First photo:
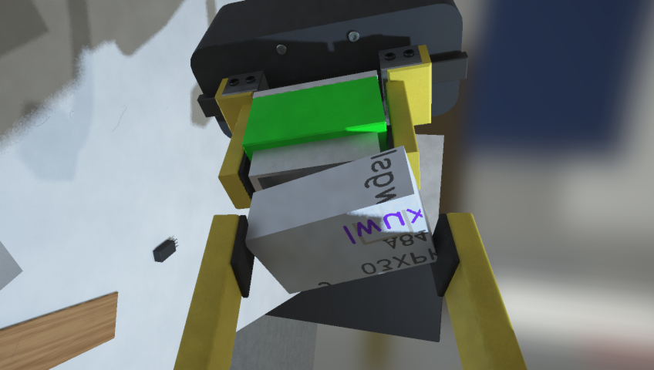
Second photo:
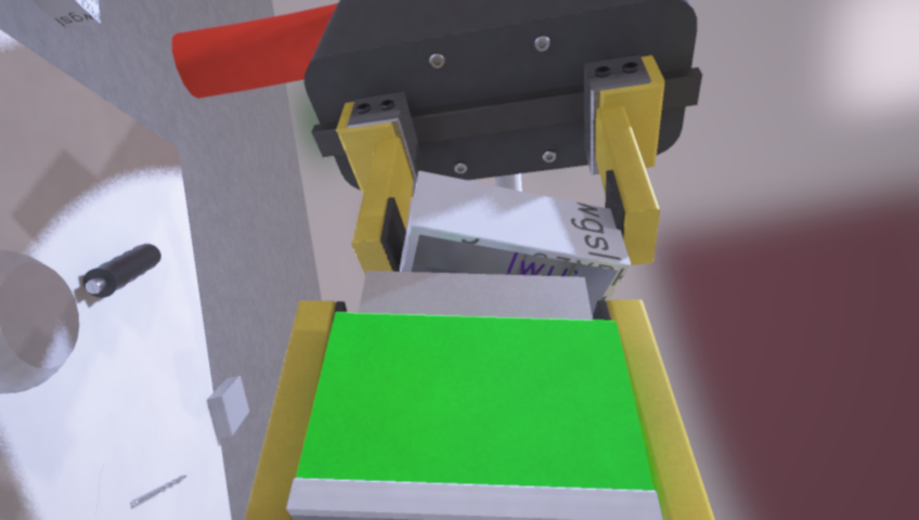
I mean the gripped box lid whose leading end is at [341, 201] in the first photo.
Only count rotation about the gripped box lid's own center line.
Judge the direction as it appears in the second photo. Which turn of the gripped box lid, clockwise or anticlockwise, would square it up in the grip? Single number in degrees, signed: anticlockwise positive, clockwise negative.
23
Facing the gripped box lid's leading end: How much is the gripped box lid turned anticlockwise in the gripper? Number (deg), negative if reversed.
-23
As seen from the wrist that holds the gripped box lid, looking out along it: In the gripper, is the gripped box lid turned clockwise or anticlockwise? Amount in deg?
23° anticlockwise
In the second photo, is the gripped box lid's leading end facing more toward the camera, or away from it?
toward
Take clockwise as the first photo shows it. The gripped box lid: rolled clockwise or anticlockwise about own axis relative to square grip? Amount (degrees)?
23° anticlockwise
